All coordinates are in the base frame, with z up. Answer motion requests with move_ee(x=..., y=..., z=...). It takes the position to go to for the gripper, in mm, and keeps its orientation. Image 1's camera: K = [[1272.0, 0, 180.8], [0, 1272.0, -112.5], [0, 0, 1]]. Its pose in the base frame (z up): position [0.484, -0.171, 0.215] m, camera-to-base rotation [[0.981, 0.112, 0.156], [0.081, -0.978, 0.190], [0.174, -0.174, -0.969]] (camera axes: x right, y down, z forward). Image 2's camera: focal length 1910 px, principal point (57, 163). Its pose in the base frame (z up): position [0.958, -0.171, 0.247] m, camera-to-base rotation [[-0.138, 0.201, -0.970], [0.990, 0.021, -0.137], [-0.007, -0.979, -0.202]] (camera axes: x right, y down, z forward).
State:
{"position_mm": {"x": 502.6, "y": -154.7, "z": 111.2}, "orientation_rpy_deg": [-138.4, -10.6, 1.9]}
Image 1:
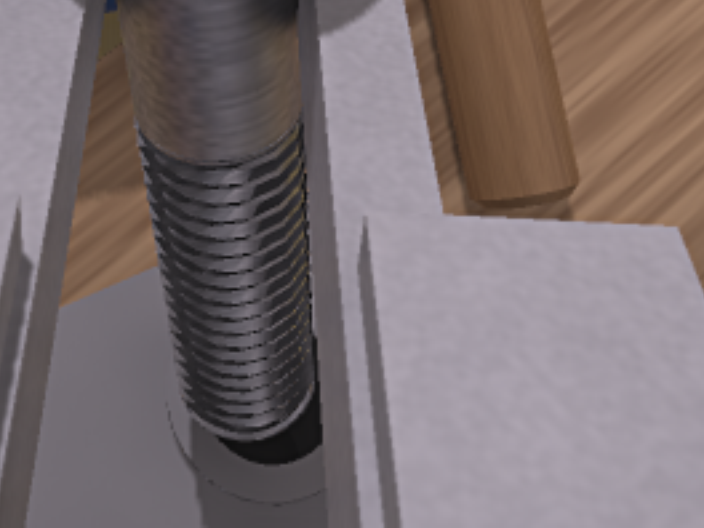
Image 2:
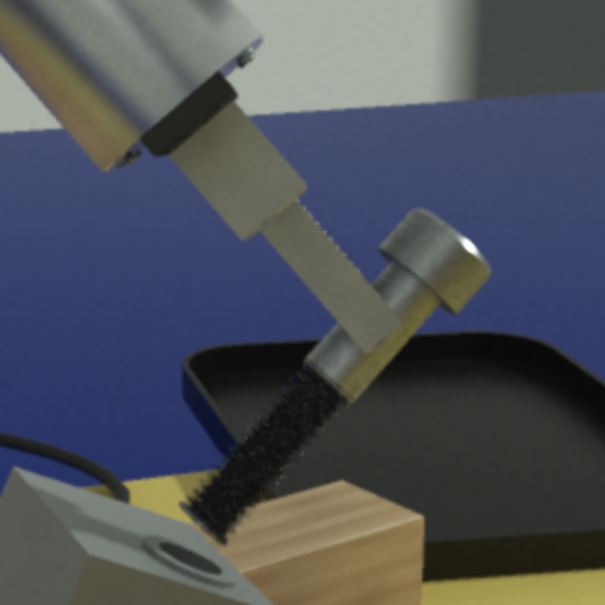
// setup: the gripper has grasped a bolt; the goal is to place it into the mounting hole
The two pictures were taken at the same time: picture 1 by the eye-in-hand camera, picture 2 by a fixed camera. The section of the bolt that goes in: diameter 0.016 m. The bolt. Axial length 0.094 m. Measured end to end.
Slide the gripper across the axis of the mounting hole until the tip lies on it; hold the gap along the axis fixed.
move_ee(x=505.8, y=-154.0, z=111.6)
